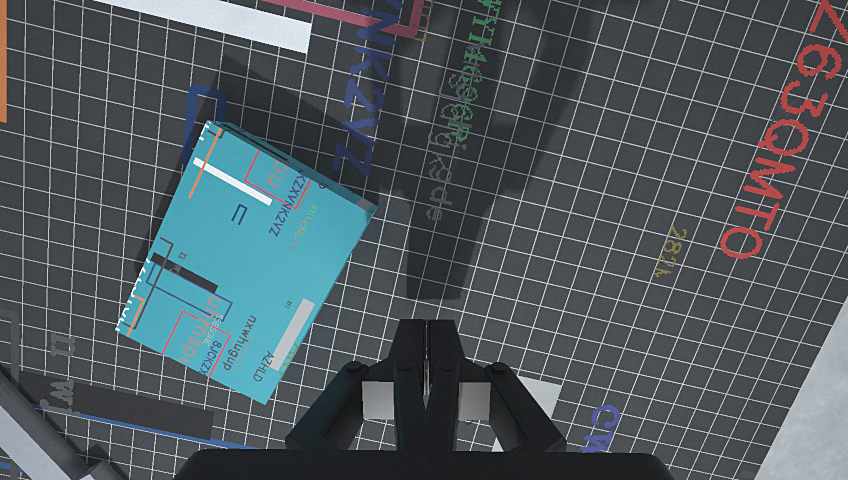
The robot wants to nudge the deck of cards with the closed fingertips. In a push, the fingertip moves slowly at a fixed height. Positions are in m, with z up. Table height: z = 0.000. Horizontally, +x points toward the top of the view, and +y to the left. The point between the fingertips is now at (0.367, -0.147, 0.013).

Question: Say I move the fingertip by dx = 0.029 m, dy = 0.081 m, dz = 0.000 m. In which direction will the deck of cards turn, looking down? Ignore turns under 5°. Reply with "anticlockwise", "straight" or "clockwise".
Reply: straight

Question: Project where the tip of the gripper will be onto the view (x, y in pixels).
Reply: (209, 262)

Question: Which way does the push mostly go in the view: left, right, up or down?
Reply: left

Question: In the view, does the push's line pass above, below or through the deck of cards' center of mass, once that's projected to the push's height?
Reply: Through it

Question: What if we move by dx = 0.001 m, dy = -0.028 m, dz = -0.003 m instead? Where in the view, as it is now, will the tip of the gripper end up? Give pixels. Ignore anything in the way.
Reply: (497, 328)

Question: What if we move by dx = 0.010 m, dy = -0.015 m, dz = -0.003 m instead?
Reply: (464, 307)
